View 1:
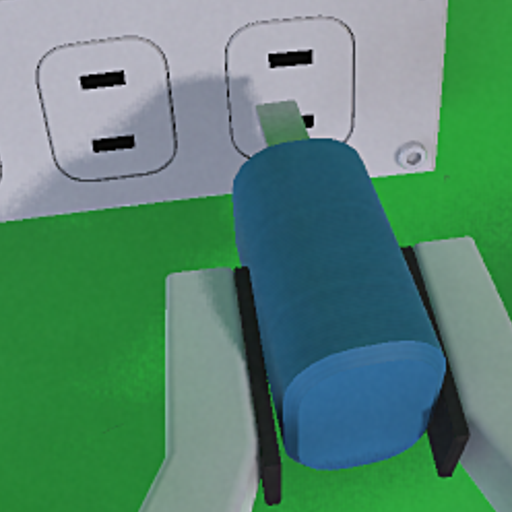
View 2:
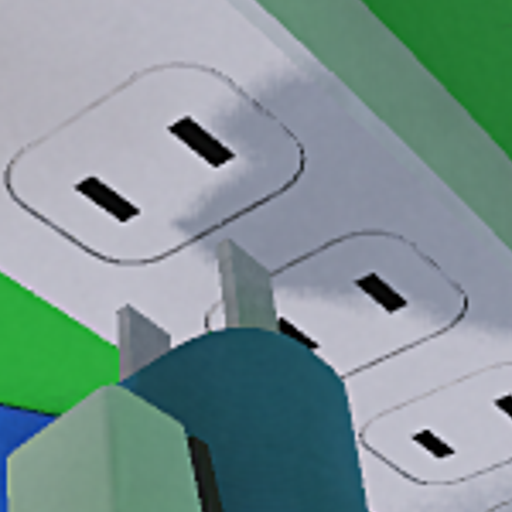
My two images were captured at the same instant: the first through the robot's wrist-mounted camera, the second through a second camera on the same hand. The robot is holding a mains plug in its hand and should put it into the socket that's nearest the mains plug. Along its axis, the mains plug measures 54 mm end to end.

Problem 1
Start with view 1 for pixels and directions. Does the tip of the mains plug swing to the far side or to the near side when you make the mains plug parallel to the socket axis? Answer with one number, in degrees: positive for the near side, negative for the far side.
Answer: -7
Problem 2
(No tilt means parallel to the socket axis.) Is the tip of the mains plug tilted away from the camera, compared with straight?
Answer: No
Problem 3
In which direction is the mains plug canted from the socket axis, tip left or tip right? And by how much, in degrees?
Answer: 1° left
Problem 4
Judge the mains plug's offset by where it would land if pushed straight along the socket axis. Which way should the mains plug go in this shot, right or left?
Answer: It should go right.
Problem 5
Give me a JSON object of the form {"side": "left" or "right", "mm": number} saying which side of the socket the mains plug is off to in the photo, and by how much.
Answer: {"side": "left", "mm": 5}
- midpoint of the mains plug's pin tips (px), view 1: (275, 136)
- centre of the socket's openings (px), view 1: (292, 91)
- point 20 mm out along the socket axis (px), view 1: (313, 154)
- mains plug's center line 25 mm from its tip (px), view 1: (311, 247)
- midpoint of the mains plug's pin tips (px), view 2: (192, 288)
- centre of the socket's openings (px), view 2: (153, 171)
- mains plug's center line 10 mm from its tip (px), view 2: (199, 365)
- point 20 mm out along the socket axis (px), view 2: (154, 328)
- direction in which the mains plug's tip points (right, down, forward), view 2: [-0.03, -0.79, 0.62]
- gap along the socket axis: 13 mm
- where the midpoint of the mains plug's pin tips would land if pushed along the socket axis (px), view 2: (189, 192)
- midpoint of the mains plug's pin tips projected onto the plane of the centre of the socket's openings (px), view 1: (264, 98)
